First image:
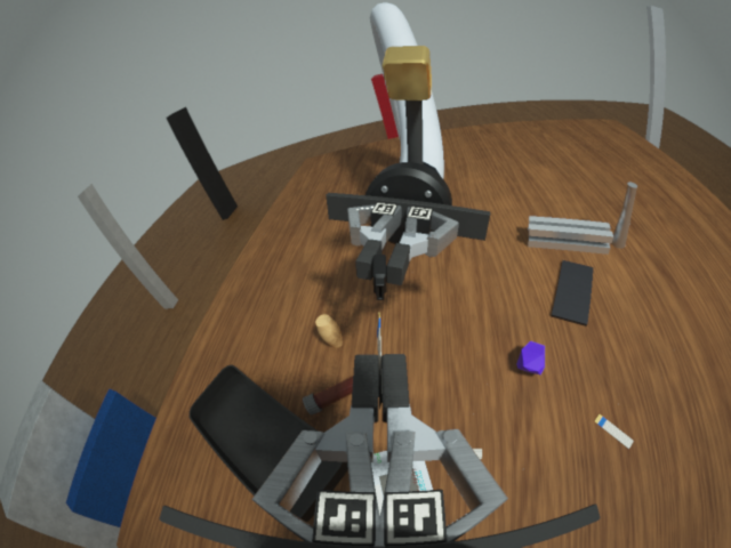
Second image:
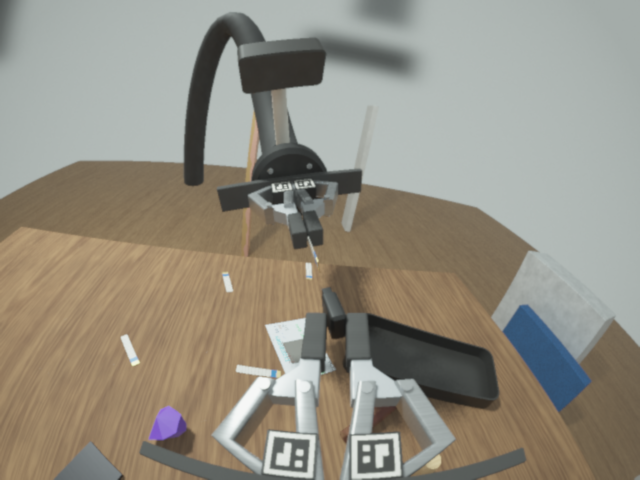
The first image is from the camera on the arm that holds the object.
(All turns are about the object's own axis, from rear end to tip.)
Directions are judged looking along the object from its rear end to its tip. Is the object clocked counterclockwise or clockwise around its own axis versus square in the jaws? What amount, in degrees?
clockwise, 6.9°
